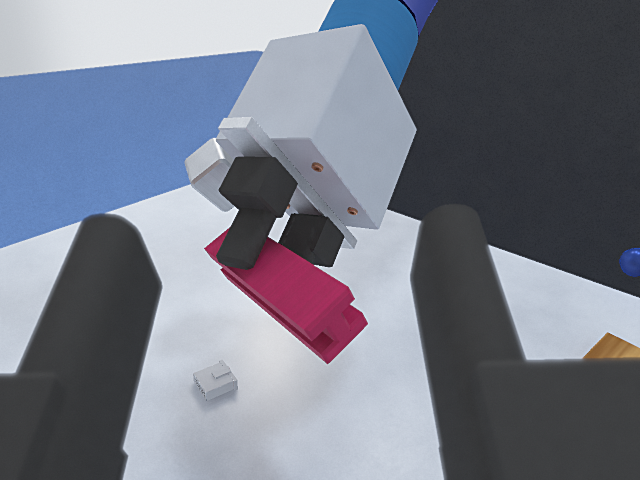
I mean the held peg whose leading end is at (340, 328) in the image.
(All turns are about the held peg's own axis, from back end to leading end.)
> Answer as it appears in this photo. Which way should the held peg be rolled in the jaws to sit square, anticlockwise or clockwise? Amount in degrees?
Anticlockwise, 14 degrees
